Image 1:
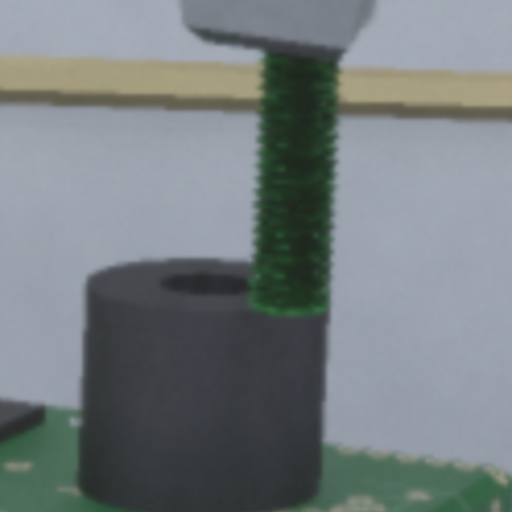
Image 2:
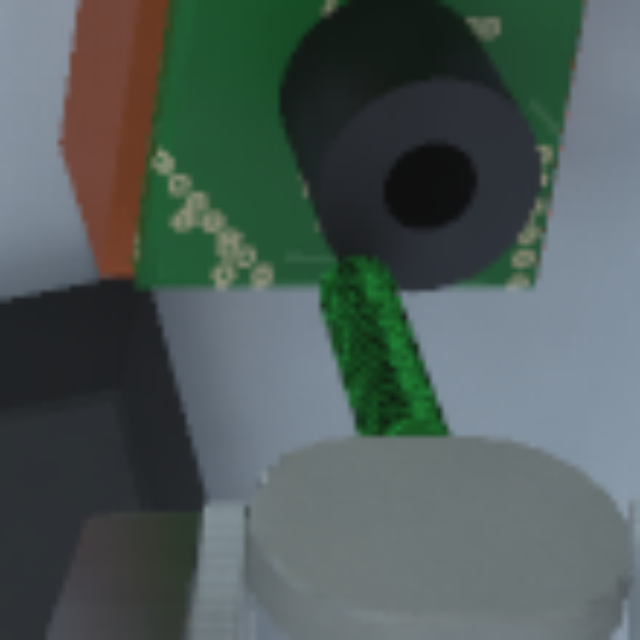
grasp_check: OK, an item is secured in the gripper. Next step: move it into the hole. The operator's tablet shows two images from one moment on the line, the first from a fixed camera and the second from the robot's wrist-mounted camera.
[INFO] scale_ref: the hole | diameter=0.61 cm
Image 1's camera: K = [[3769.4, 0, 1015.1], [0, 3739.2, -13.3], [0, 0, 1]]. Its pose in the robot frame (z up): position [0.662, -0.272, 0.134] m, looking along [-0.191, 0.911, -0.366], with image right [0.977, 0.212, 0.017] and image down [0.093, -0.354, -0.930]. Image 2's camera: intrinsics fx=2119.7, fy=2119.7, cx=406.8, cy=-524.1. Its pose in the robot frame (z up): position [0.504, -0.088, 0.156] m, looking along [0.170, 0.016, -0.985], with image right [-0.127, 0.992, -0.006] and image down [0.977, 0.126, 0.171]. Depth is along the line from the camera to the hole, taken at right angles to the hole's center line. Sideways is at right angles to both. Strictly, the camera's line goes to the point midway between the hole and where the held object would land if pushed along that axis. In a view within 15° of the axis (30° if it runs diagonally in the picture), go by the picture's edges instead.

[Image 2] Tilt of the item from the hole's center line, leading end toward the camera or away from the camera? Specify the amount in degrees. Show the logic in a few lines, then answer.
If it were straight, the item would be seen about 35° from end-on
It's seen about 34° from end-on
Its rear end leans 35 - 34 = 1° toward the camera, so its leading end points away from the camera
Answer: 1 degree away

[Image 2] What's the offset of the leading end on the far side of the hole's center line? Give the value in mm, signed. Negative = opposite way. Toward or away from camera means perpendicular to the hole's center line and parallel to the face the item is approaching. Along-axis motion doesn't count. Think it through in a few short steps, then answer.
Image 2: leading end at (356, 289), hole at (430, 186)
Image 1: leading end at (290, 306), hole at (209, 284)
Let g be the gap along the axis, d the offset away from image 2's camera, and s the offset to the right in image 2
s ≈ -6.8 mm
In image 2 it looks 3.4 mm out along the axis: 0.55 g + 0.83 d + 0.04 s = 3.4
In image 1 it looks -1.2 mm out along the axis: 0.98 g + 0.02 d + 0.22 s = -1.2
Solving: g = 0.2 mm, d = 4.3 mm
Answer: 4.3

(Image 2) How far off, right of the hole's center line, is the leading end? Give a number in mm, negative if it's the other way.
-6.8

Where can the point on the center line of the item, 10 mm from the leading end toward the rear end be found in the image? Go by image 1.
(297, 144)

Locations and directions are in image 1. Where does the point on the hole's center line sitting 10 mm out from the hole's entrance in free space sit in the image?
(216, 125)

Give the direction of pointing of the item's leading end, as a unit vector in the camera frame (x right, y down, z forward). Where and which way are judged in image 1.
[-0.07, 0.98, 0.16]

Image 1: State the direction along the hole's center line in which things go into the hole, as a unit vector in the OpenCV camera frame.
[-0.07, 0.99, 0.13]

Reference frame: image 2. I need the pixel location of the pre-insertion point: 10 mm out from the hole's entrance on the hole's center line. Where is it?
(472, 275)

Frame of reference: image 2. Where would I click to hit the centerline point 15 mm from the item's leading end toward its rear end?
(405, 439)

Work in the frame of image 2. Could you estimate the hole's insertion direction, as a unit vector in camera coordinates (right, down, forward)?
[-0.24, -0.20, 0.95]

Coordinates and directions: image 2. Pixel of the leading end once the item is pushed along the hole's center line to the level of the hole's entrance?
(355, 287)

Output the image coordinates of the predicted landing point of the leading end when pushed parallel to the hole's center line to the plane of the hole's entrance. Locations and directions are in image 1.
(290, 309)

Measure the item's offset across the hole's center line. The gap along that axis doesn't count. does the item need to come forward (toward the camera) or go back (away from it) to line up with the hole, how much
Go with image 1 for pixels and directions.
back, 6.4 mm

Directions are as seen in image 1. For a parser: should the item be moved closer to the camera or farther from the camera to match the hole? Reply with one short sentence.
It should be moved farther from the camera.
